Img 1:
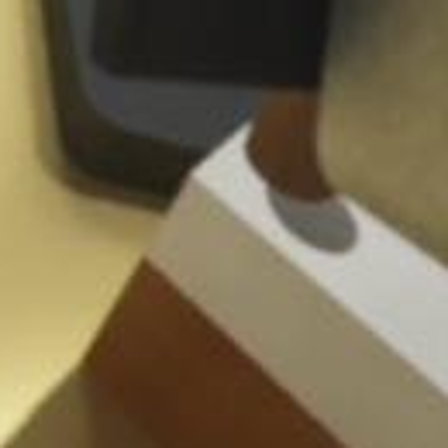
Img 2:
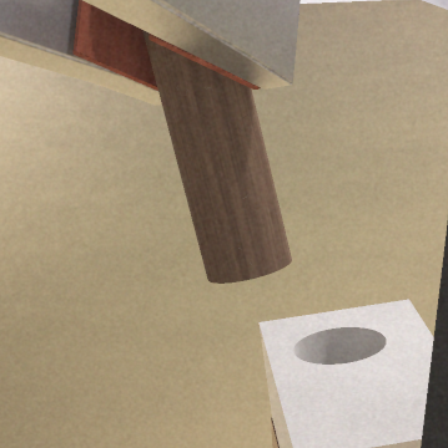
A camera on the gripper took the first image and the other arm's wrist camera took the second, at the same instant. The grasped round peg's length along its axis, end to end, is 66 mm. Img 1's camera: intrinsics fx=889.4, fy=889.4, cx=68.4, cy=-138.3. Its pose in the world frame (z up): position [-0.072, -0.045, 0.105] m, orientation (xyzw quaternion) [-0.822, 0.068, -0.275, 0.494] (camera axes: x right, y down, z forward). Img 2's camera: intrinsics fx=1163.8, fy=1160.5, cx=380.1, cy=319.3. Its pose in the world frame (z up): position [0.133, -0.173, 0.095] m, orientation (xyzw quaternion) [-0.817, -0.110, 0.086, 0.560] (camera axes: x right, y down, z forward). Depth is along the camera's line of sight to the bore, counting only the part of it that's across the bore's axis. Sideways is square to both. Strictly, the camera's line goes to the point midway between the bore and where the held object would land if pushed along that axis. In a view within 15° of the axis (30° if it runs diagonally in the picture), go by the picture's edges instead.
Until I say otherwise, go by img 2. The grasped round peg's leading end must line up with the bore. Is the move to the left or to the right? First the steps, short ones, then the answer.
Tip at [249, 269], bore at [340, 345]
Gap along the axis ≈ 16.9 mm
Pushed straight in, it lands at [260, 346]
Its miss has a component of 78.8 px to the left
Scale that way ≈ 4.91 px/mm
Offset = 78.8 / 4.91 = 16.0 mm
So: Right
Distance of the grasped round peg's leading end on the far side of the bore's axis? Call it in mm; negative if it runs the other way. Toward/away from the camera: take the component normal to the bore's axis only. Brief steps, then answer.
Img 2: tip at [249, 269], bore at [340, 345]
Img 1: tip at [293, 161], bore at [312, 211]
Let g be the gap along the axis, d the offset away from img 2's camera, and s the offset to the right in img 2
s ≈ -16.0 mm
In img 2 it looks 17.1 mm out along the axis: 0.92 g + 0.39 d + 0.01 s = 17.1
In img 1 it looks -6.7 mm across the axis (right is positive): -0.99 d + 0.14 s = -6.7
Solving: g = 16.9 mm, d = 4.5 mm
So: 4.5
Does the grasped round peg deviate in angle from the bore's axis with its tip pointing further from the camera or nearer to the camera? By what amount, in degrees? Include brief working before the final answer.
If it were straight, the grasped round peg would be seen about 71° from end-on
It's seen about 77° from end-on
Its tail end leans 77 - 71 = 6° further from the camera, so its tip points nearer to the camera
So: Nearer, 6 degrees
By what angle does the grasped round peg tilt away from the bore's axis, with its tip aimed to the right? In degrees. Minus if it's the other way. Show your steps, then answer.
Tip at [249, 269]
30 mm back along its center line: [213, 122]
If it were straight, that would be at [229, 121]
The difference has a component of 16.5 px to the left
At about 5.25 px/mm, that's 16.5 / 5.25 = 3.1 mm
Its tail end leans asin(3.1 / 30) = 6° that way, so its tip points to the right
So: 6
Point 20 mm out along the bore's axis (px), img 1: [363, 135]
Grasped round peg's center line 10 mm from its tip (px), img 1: [312, 117]
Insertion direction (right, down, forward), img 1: [-0.34, 0.84, 0.42]
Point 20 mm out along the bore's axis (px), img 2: [329, 252]
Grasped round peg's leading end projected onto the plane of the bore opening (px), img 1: [250, 228]
